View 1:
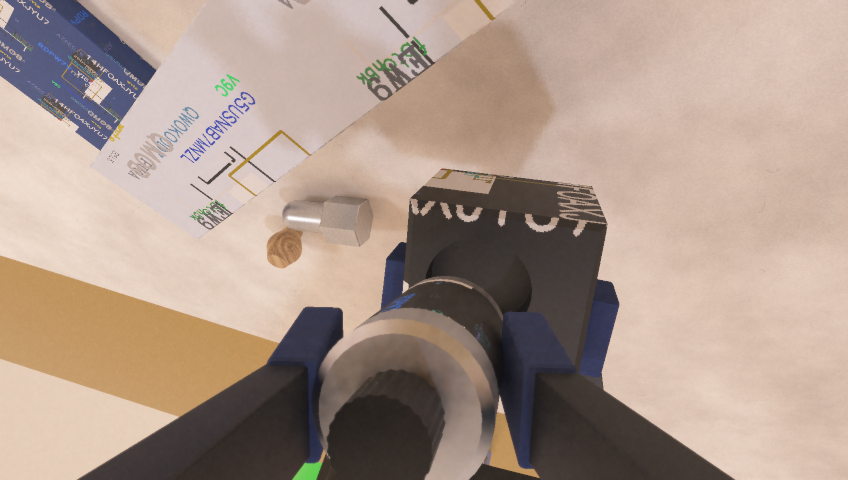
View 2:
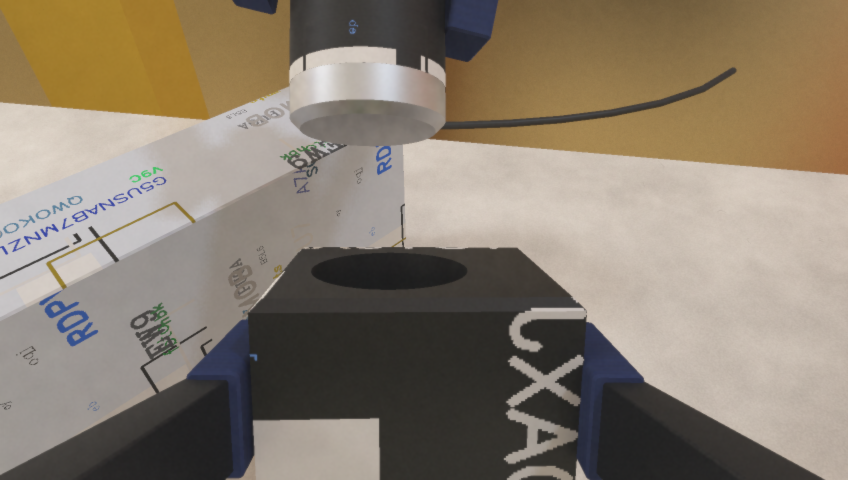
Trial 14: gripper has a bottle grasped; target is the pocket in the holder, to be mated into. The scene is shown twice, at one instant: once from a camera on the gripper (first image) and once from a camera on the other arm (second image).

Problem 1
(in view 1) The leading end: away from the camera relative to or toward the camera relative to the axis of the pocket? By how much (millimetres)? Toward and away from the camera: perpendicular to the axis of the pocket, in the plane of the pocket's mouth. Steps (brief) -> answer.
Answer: View 1: leading end at (447, 333), pocket at (477, 289)
View 2: leading end at (368, 131), pocket at (389, 268)
Let g be the gap along the axis, d the offset away from view 1's camera, and s the offset to the right in view 1
s ≈ -4.0 mm
In view 1 it looks 13.7 mm out along the axis: 0.39 g + 0.92 d + 0.03 s = 13.7
In view 2 it looks 28.3 mm out along the axis: 0.97 g - 0.23 d - 0.05 s = 28.3
Solving: g = 29.6 mm, d = 2.5 mm
So: Away, 2.5 mm

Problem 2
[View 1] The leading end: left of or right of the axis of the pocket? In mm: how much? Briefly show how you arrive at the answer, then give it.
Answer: Leading end at (447, 333), pocket at (477, 289)
Gap along the axis ≈ 29.5 mm
Pushed straight in, it lands at (463, 292)
Its miss has a component of 12.6 px left
Scale that way ≈ 3.15 px/mm
Offset = 12.6 / 3.15 = 4.0 mm
So: Left, 4.0 mm

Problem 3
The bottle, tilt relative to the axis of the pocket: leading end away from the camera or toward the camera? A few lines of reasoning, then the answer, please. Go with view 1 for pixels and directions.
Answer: Leading end at (447, 333)
50 mm back along its center line: (408, 399)
If it were straight, that would be at (402, 455)
The difference has a component of 49.9 px toward the camera
At about 4.54 px/mm, that's 49.9 / 4.54 = 11.0 mm
Its back end leans asin(11.0 / 50) = 13° that way, so its leading end points away from the camera
So: Away
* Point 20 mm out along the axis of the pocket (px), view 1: (469, 315)
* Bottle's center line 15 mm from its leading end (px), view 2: (368, 60)
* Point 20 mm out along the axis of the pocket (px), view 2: (390, 177)
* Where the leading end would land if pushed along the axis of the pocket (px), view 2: (369, 270)
